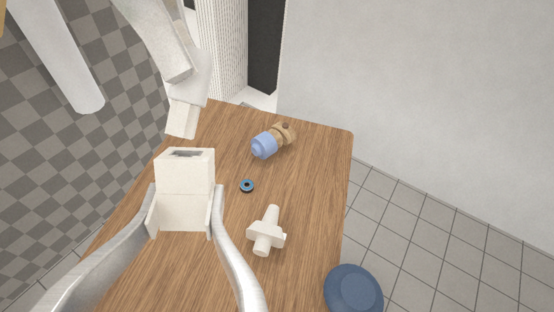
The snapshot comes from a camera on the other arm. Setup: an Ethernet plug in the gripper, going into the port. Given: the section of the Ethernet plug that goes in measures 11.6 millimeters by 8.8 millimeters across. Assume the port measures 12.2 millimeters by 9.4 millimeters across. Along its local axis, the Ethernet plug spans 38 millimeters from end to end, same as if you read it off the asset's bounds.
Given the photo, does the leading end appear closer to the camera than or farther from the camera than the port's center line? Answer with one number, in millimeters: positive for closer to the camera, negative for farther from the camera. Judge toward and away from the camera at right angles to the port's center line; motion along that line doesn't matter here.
3.2
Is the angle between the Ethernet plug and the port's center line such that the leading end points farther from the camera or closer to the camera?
Closer
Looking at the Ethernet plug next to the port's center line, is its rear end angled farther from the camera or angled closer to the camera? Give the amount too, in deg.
7 degrees farther
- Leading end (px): [179, 136]
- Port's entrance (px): [186, 153]
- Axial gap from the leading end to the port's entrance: 8.6 mm
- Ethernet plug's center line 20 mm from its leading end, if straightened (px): [177, 89]
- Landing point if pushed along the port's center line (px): [180, 155]
